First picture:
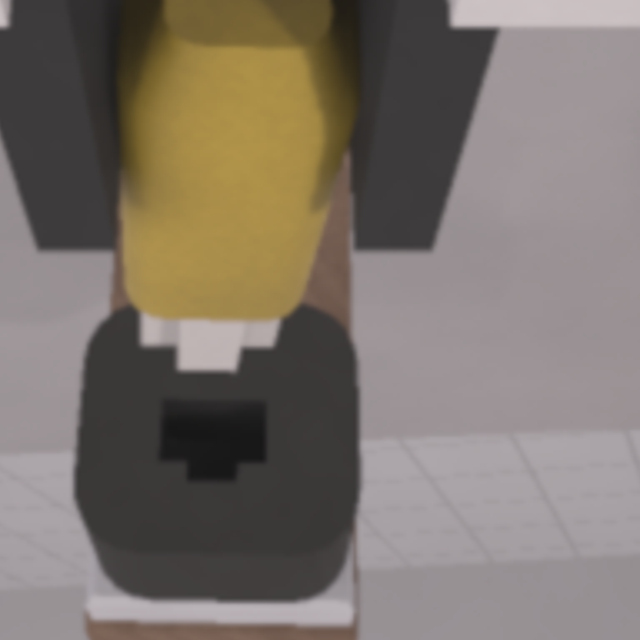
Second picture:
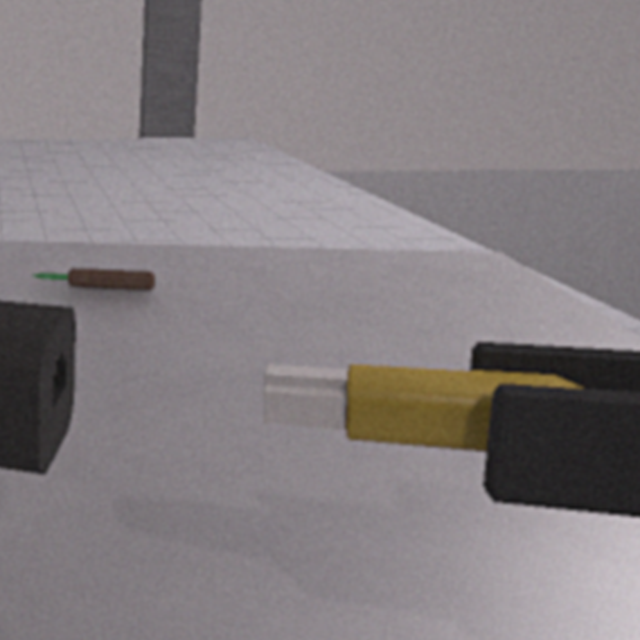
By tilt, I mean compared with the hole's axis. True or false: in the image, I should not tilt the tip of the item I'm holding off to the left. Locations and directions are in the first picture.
True
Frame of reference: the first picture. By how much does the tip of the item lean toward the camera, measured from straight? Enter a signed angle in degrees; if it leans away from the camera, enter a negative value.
-5°
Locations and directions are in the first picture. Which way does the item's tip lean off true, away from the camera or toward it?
Away
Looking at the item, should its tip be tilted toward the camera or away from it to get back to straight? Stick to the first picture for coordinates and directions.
toward
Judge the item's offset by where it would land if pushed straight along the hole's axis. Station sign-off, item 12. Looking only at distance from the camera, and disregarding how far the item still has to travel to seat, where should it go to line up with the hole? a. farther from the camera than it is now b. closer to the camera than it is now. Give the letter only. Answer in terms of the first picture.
a
